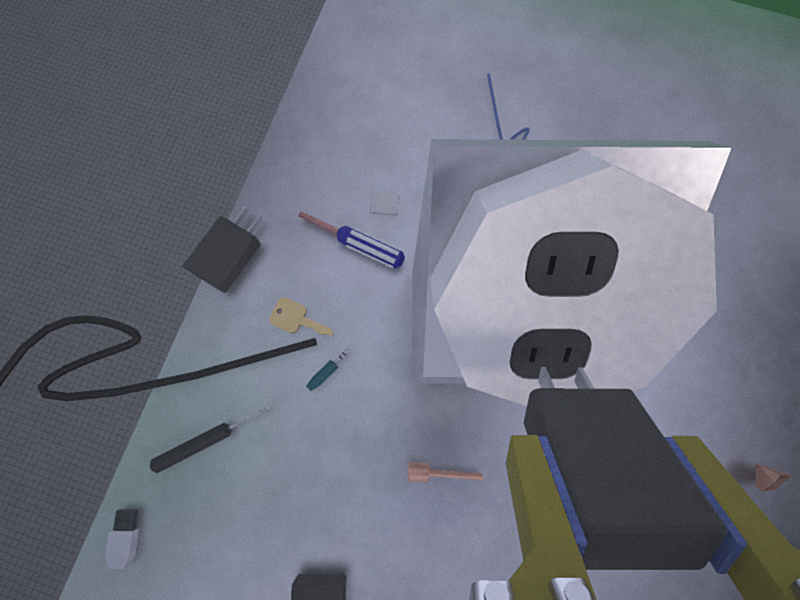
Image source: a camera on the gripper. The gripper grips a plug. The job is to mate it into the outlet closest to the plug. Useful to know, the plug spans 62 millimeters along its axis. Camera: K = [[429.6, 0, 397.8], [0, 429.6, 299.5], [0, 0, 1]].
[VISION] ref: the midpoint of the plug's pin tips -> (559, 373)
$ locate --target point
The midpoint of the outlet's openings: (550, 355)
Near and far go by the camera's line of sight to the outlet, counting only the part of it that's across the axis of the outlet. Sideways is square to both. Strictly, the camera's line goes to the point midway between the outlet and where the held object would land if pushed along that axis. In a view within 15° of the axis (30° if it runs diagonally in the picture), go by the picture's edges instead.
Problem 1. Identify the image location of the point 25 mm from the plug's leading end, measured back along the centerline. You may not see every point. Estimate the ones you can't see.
(586, 428)
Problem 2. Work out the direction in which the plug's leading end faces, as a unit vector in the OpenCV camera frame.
[0.00, -0.50, 0.86]
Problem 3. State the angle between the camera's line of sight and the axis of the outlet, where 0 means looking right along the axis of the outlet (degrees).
42
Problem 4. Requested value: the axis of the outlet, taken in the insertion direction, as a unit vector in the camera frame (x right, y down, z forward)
[0.00, -0.51, 0.86]
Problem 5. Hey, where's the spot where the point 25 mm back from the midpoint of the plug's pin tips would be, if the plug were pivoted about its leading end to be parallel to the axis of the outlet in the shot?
(587, 428)
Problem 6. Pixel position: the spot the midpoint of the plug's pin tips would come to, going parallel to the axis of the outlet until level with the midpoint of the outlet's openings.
(550, 355)
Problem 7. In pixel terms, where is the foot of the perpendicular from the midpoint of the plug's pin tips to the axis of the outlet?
(559, 373)
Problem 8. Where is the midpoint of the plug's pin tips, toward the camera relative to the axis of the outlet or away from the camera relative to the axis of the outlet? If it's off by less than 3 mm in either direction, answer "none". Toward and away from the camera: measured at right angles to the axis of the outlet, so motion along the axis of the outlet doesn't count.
none
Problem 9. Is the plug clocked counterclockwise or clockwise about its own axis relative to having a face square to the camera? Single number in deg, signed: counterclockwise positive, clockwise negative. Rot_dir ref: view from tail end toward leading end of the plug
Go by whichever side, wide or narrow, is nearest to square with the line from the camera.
-30
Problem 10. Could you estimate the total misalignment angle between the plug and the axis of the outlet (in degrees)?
0
